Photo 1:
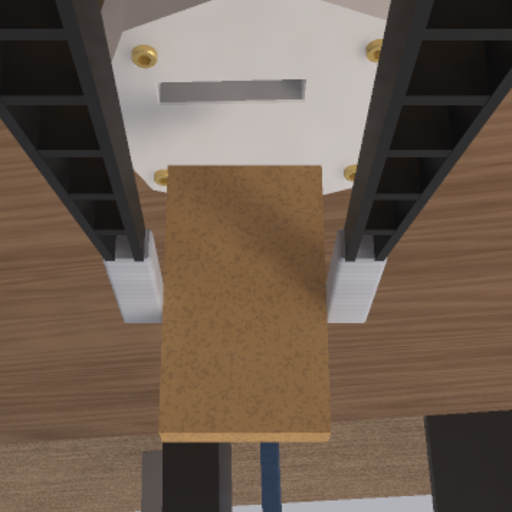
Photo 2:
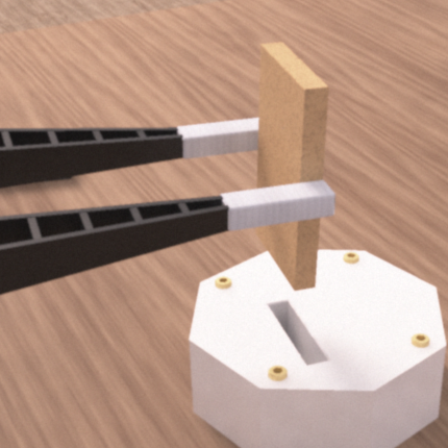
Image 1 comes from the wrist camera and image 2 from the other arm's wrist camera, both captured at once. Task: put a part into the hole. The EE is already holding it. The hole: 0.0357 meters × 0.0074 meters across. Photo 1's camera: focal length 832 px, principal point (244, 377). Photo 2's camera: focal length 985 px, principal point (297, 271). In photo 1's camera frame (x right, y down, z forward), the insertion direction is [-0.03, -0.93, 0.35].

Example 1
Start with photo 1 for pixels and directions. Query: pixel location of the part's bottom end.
(244, 172)
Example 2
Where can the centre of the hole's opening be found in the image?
(230, 92)
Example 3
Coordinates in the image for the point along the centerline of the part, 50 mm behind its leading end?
(244, 377)
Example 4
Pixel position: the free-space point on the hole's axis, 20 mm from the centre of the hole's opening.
(232, 161)
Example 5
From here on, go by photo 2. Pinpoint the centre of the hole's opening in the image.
(297, 330)
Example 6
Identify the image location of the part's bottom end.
(284, 259)
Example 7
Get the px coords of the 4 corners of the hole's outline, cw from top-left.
(267, 304), (288, 299), (329, 359), (306, 364)
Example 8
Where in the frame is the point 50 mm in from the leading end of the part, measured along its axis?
(291, 109)
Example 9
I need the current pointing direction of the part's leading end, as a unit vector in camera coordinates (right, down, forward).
[-0.05, 0.84, 0.54]
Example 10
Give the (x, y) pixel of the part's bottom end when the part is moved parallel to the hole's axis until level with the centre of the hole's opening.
(284, 328)
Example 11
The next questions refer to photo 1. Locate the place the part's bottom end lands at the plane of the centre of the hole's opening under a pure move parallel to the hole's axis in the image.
(242, 82)
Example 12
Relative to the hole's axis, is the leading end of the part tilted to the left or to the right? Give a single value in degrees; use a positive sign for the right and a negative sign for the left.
1
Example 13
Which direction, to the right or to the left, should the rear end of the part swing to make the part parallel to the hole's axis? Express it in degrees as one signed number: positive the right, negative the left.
1
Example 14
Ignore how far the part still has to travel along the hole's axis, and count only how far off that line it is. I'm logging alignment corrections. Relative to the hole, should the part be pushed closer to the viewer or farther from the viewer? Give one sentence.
It should be pushed farther from the viewer.
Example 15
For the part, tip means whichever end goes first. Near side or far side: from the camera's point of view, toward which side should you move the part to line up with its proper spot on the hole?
Far side
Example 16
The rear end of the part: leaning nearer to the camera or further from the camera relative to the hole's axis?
Further
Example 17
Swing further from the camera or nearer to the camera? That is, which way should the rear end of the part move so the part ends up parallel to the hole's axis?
Nearer
